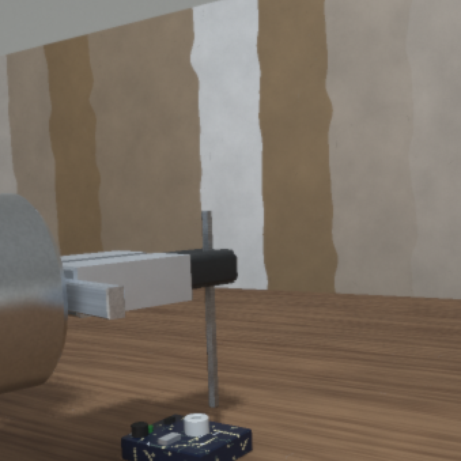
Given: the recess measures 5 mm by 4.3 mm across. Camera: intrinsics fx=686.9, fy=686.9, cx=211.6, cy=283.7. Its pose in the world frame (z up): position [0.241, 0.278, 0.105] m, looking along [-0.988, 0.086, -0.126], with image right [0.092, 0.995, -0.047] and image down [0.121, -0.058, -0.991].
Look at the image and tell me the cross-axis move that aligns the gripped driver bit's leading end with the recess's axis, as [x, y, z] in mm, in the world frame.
[9.1, -8.3, 0.0]
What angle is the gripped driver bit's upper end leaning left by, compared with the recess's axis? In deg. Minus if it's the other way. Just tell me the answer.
0
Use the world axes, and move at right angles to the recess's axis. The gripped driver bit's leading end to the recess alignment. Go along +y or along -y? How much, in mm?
8 mm -y
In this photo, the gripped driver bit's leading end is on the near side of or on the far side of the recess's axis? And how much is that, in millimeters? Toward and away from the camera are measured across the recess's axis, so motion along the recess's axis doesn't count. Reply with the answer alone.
10 mm to the far side
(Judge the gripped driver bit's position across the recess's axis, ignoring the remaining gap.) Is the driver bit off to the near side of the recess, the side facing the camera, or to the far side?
far
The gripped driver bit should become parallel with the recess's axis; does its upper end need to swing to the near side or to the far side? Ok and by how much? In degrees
0°
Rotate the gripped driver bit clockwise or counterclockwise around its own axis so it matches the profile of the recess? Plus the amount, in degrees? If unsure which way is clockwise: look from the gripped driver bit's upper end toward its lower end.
Hard to tell from this view: somewhere between 28° clockwise and 31° counterclockwise. A closer look or another angle would help.
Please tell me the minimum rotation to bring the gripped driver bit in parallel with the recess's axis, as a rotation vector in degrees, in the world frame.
[0, 0, 0]
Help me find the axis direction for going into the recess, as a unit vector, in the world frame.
[0.00, 0.00, -1.00]
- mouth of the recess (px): (196, 417)
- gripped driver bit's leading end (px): (214, 406)
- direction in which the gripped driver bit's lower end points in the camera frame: [0.04, 0.99, 0.13]
